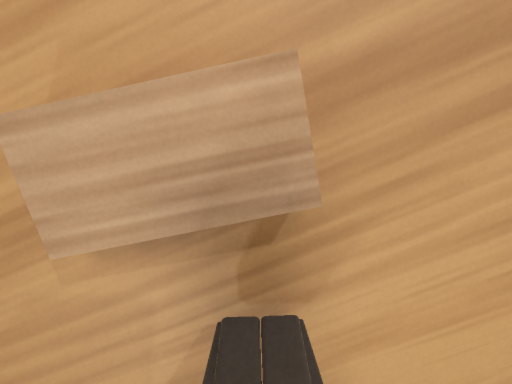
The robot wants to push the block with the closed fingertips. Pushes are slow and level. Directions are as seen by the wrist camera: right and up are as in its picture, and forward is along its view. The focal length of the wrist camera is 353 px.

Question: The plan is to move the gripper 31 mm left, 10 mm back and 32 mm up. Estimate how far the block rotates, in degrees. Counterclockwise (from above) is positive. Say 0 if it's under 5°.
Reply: -29

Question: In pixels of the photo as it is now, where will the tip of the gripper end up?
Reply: (107, 200)
